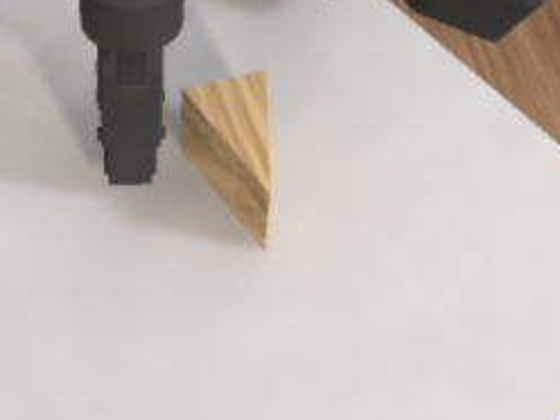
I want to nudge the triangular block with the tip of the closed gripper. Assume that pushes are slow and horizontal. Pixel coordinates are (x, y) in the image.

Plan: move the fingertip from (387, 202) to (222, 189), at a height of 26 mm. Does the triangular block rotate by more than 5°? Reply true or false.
true
